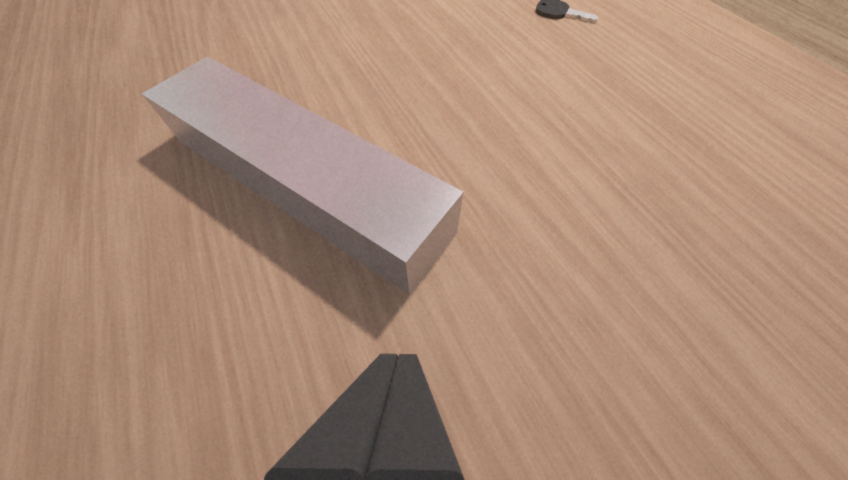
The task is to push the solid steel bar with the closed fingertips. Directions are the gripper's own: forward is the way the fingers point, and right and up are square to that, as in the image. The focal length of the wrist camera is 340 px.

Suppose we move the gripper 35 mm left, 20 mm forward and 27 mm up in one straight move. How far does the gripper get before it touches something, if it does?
All the way

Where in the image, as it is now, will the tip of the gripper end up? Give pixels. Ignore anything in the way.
(317, 274)

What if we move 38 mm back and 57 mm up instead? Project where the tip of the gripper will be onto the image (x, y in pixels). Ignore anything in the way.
(384, 201)
